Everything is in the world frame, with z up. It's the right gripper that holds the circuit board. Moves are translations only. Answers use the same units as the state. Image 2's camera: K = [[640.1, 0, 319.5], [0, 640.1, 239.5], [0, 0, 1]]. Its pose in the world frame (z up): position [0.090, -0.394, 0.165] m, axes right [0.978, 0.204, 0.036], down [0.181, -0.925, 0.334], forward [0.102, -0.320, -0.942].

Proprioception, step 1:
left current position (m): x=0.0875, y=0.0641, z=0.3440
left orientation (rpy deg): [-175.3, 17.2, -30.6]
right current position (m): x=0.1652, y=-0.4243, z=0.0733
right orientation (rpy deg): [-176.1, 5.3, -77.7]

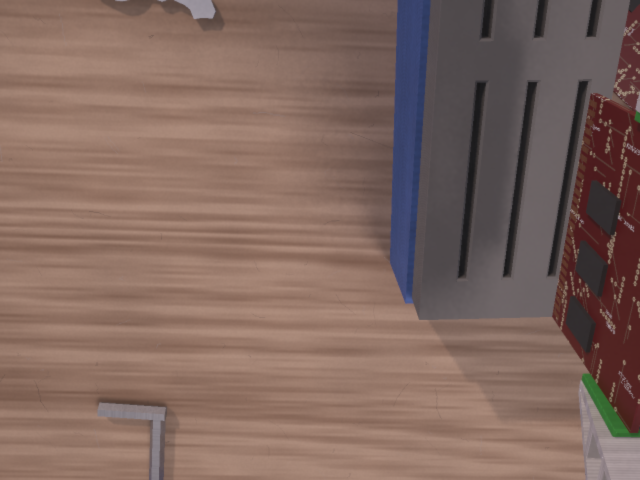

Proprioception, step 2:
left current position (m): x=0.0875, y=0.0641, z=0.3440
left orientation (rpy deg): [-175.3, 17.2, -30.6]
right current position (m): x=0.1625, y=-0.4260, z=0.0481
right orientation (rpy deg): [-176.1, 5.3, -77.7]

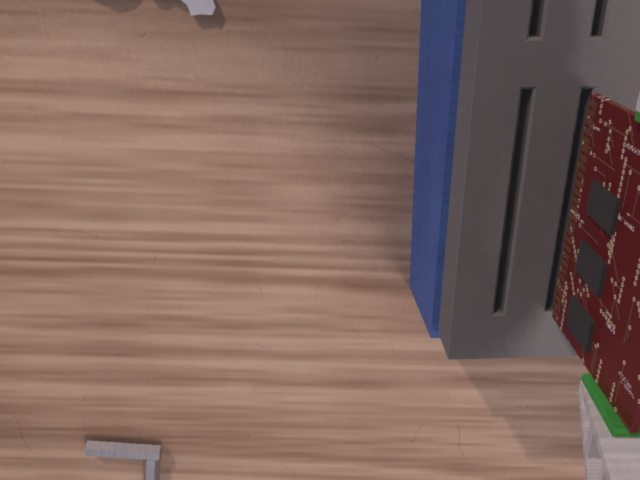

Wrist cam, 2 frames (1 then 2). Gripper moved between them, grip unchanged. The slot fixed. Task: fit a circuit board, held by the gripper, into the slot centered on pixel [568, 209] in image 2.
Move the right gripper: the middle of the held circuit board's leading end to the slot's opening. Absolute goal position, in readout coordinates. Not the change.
x=0.1622, y=-0.4258, z=0.0457
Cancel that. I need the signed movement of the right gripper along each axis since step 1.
x=-0.0027, y=-0.0017, z=-0.0252
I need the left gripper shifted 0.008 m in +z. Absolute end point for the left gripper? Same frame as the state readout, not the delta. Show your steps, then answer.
Now at x=0.0875, y=0.0641, z=0.3440
Move by x=0.0000, y=0.0000, z=0.0080
x: 0.0875 + 0.0000 = 0.0875
y: 0.0641 + 0.0000 = 0.0641
z: 0.3440 + 0.0080 = 0.3520
=> x=0.0875, y=0.0641, z=0.3520
